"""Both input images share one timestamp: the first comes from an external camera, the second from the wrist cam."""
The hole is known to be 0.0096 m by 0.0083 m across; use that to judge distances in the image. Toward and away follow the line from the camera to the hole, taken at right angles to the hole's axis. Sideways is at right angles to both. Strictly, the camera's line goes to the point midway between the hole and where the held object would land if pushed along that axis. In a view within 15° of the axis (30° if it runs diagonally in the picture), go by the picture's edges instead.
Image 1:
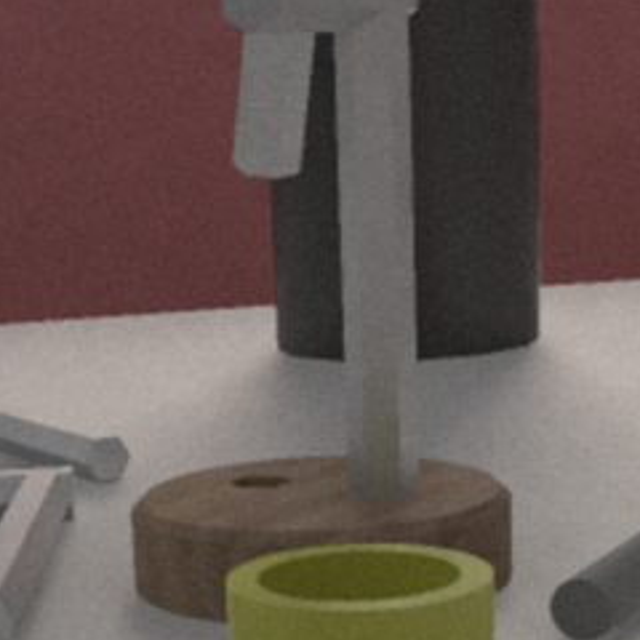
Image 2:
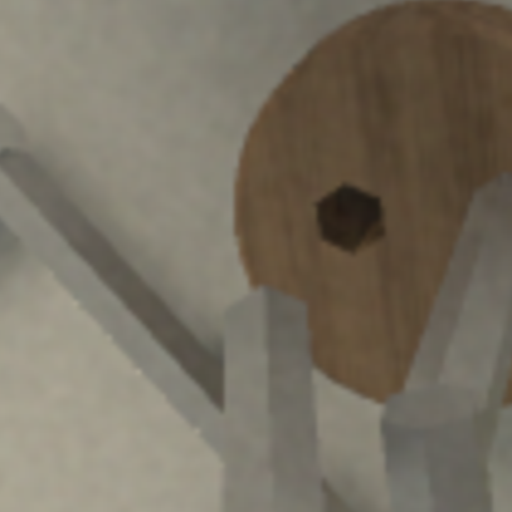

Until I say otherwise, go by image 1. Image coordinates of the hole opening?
(261, 481)
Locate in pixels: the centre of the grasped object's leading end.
(265, 170)
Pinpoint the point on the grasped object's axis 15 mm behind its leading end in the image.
(276, 60)
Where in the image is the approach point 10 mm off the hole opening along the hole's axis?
(258, 412)
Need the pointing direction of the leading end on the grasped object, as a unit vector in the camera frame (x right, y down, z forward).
[-0.06, 0.88, 0.46]
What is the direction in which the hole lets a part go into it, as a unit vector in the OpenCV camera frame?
[0.06, 0.97, 0.25]
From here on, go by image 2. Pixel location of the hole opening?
(350, 219)
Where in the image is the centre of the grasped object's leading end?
(266, 324)
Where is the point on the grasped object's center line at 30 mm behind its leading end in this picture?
(273, 489)
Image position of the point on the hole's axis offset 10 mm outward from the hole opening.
(334, 247)
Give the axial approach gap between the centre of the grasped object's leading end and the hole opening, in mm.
42.9 mm
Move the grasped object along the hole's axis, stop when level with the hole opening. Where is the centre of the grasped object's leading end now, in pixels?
(347, 187)
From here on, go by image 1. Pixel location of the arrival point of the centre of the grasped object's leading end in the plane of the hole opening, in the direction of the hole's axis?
(278, 476)
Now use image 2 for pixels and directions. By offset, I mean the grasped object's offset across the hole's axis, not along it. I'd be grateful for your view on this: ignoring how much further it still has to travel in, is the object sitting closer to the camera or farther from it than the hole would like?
closer
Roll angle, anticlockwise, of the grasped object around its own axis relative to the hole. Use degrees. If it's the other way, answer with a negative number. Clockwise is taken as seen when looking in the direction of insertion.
-6
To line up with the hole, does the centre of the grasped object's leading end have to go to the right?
Yes
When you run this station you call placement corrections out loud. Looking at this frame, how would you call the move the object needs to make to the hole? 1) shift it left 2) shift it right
2
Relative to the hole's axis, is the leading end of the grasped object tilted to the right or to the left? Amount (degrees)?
Left, 15°
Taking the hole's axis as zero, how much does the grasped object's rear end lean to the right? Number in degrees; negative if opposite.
15
